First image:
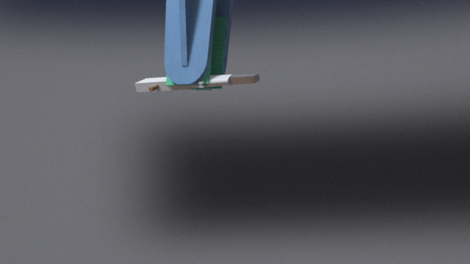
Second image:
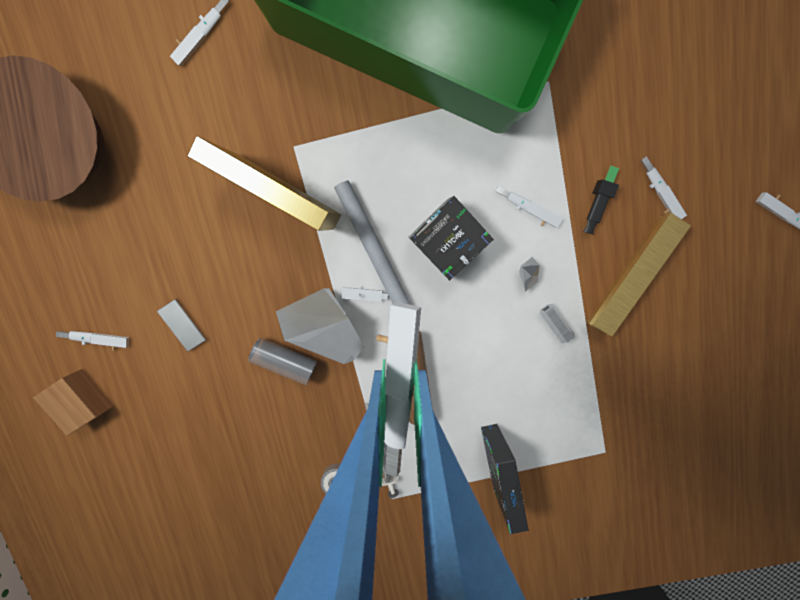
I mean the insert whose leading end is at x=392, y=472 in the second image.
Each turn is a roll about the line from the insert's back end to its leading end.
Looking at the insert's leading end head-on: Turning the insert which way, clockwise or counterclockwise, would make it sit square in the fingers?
Clockwise
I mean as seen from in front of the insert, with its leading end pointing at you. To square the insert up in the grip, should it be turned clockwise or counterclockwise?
Clockwise
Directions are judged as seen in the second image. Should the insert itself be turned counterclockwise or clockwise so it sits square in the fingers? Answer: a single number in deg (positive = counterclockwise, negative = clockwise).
25
